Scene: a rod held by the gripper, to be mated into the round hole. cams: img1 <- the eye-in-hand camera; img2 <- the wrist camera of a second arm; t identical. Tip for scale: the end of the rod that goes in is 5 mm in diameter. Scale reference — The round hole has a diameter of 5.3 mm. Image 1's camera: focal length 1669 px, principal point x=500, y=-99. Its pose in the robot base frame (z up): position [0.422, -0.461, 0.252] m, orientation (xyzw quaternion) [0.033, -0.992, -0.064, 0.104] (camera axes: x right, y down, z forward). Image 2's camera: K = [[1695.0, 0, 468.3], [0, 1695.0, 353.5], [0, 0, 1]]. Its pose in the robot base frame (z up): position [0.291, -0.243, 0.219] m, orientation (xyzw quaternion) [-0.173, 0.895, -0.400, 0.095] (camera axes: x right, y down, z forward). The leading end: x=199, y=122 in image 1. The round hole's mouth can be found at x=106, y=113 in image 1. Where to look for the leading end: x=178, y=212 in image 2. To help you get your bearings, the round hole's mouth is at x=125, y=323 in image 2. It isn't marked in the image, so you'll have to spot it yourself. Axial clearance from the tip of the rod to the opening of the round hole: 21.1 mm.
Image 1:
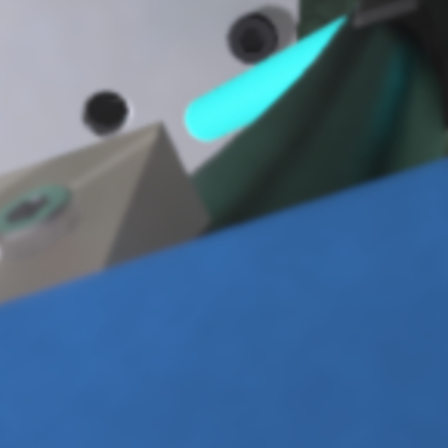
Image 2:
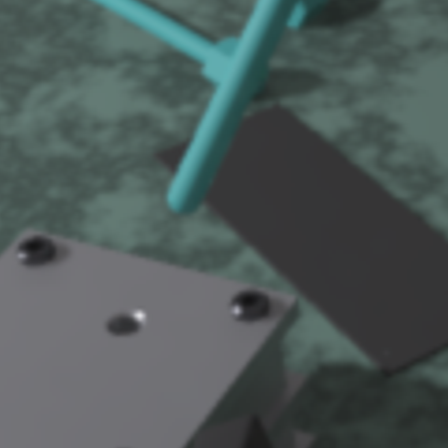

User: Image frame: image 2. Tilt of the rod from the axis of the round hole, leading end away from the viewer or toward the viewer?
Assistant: toward

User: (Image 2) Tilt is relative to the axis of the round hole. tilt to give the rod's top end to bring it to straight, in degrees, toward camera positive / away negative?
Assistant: +10°

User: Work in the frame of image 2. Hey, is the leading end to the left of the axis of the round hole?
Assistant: no

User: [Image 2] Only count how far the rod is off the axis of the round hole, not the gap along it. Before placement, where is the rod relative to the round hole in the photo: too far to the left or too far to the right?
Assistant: It's too far to the right.
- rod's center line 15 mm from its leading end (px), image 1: x=257, y=92
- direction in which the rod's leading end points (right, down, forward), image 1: [-0.54, 0.31, 0.78]
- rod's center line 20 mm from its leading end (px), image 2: x=234, y=95
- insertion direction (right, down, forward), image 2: [0.03, 0.75, 0.66]
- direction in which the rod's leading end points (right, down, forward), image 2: [-0.46, 0.82, 0.35]
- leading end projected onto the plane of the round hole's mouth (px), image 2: x=198, y=320
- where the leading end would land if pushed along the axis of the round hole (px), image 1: x=195, y=77

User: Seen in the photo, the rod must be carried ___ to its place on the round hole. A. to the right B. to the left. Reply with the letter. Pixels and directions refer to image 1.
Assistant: B

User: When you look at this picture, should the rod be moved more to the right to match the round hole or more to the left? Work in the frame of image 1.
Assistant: left
